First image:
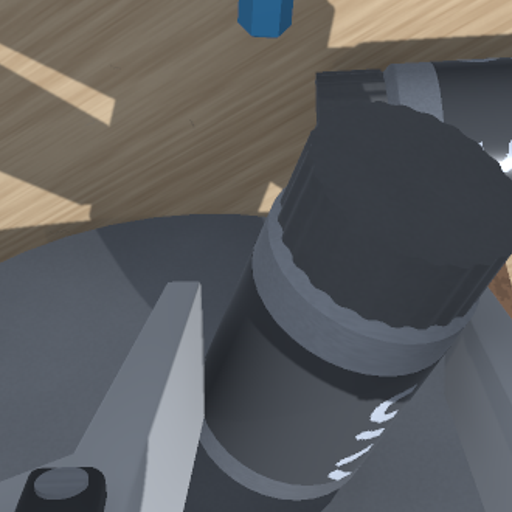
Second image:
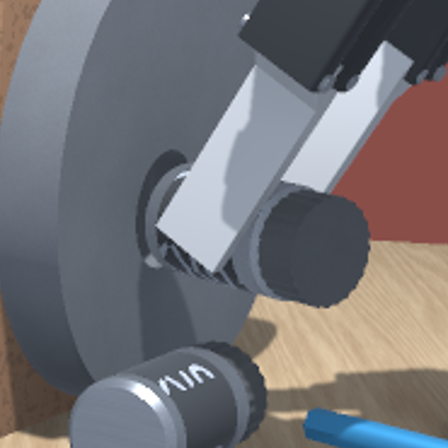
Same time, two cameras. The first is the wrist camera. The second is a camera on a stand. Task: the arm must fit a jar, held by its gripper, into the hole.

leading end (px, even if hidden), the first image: [277, 420]
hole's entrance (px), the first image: [251, 449]
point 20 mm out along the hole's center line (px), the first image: [243, 381]
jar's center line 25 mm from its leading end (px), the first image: [328, 333]
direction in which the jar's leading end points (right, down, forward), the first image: [-0.33, 0.65, 0.68]
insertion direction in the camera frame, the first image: [0.01, 0.69, 0.72]
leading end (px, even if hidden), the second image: [182, 216]
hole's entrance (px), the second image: [165, 209]
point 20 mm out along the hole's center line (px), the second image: [227, 219]
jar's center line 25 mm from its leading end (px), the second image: [243, 231]
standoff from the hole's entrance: 8.1 mm
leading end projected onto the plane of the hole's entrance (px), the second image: [157, 211]
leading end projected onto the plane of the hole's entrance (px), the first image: [279, 446]
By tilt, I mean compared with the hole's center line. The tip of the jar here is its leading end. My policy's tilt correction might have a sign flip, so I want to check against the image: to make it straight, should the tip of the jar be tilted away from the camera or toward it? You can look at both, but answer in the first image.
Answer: The tip should be tilted toward the camera.
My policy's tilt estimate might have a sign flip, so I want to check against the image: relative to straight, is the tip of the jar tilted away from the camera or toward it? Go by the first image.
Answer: The tip is tilted away from the camera.
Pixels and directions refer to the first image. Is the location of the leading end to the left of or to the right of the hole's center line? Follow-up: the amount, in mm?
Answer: 5.0 mm right
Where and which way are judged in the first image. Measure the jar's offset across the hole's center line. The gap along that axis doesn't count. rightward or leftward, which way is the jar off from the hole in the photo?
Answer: rightward
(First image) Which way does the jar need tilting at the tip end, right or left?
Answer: Right
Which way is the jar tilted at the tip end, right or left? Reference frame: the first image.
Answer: Left
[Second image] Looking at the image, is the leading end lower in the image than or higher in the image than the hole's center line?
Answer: lower
